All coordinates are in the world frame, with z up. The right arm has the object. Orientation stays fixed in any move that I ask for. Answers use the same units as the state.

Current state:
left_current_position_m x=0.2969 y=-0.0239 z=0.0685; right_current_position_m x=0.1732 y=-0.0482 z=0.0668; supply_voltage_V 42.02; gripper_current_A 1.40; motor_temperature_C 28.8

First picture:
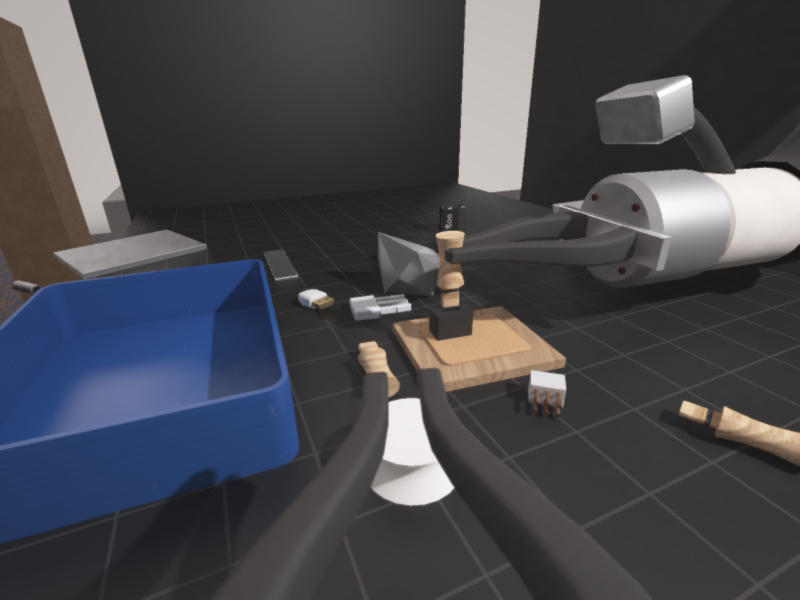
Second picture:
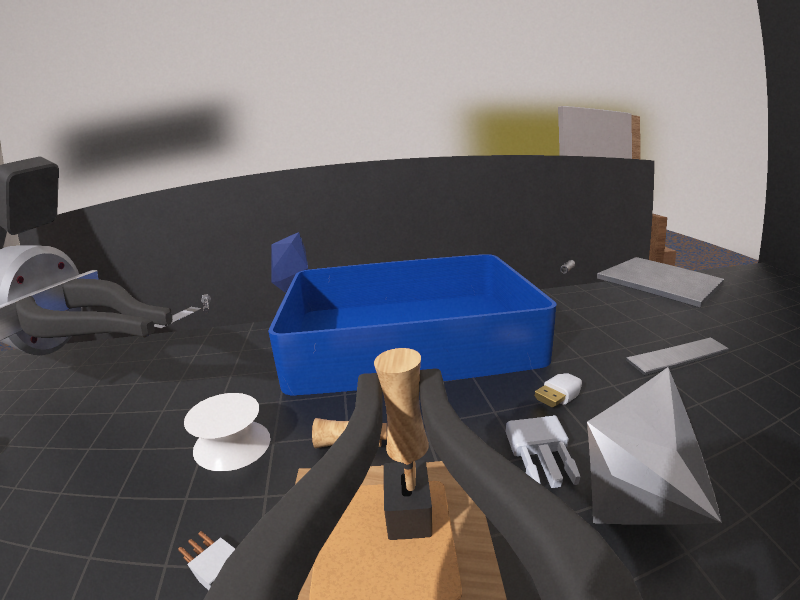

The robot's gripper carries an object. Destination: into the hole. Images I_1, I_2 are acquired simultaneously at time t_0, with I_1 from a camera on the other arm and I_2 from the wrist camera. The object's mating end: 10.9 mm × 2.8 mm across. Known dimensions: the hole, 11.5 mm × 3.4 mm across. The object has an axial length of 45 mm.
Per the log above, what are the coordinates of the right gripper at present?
x=0.1732 y=-0.0482 z=0.0668

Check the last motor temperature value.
28.8 C
